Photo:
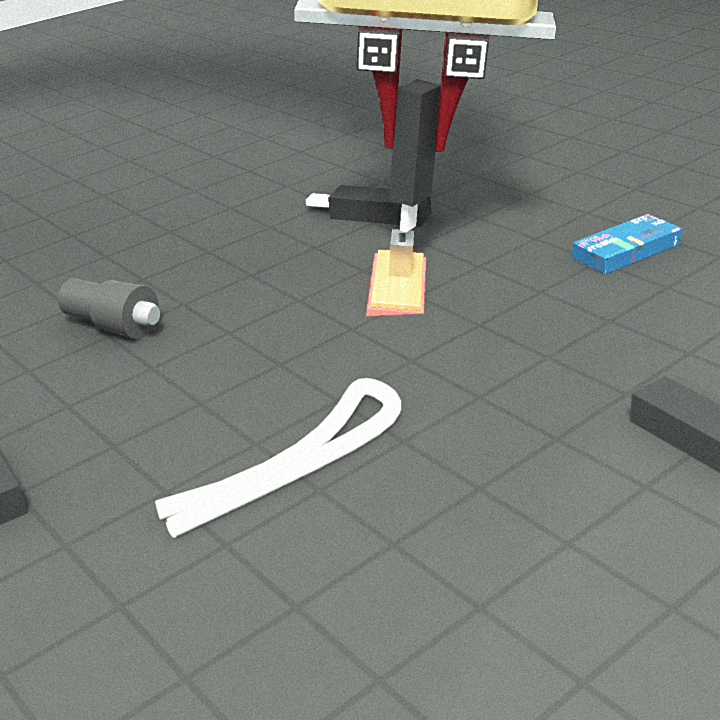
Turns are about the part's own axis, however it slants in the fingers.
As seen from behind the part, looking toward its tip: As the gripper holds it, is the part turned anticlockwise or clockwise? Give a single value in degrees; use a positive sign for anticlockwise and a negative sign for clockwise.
-29
